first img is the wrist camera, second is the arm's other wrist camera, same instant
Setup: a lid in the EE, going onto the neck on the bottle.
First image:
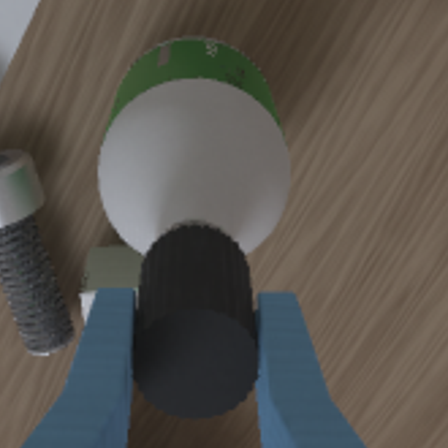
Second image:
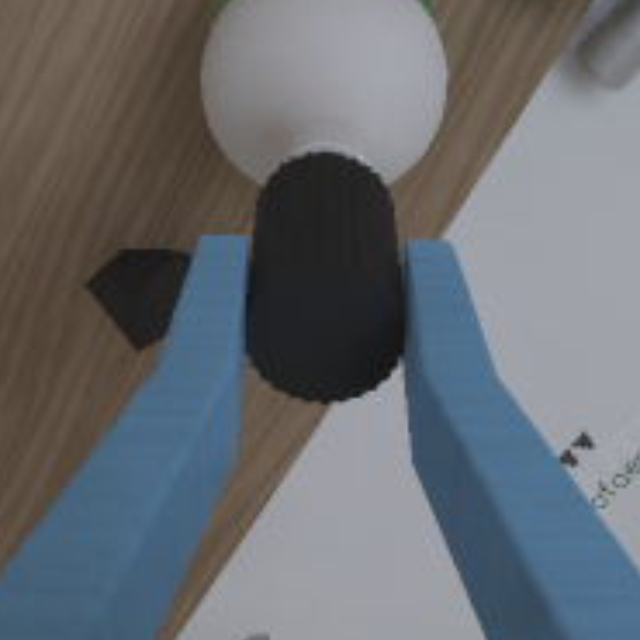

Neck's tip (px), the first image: (195, 256)
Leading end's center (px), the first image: (195, 274)
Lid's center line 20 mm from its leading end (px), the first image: (195, 327)
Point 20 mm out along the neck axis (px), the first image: (195, 305)
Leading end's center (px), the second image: (324, 215)
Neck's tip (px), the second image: (324, 191)
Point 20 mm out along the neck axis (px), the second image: (324, 256)
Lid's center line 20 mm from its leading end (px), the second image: (325, 286)
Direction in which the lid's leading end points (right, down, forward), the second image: [0.03, -0.50, 0.86]
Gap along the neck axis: 7.8 mm
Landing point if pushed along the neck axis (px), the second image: (324, 191)
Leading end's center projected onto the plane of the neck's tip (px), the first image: (195, 256)
